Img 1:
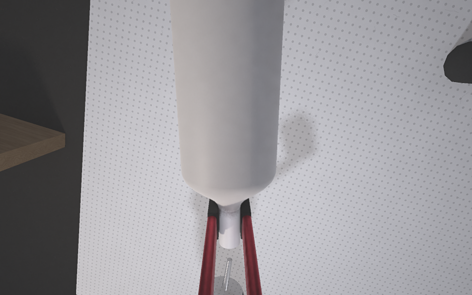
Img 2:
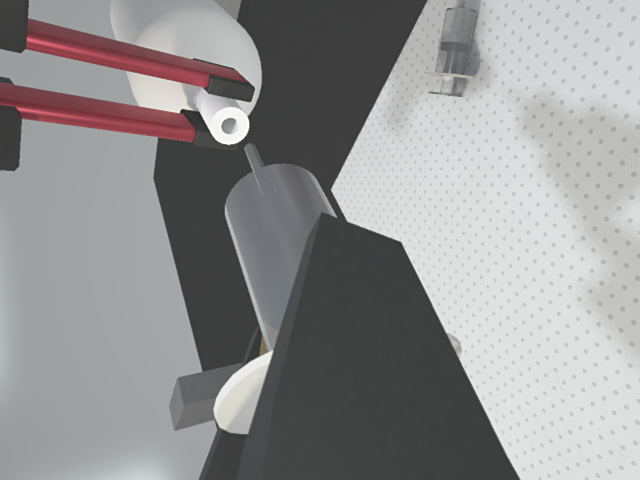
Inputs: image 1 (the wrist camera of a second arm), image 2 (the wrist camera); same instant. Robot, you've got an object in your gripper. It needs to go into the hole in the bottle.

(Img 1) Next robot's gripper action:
Tilt the object's rear end 9° to the right, pivoting on its tip. Move the object 2.0 mm nearer to the camera. Then guide it straight in.
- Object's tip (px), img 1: [229, 259]
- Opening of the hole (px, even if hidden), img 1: [229, 241]
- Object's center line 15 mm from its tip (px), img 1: [226, 280]
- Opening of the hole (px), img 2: [230, 126]
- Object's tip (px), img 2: [250, 147]
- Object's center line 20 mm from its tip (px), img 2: [269, 194]
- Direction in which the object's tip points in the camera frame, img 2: [-0.35, -0.70, 0.62]
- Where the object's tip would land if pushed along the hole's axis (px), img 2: [236, 127]
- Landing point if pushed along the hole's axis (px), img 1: [229, 239]
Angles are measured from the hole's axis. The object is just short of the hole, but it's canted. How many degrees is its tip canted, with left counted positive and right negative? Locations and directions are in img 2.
-3°
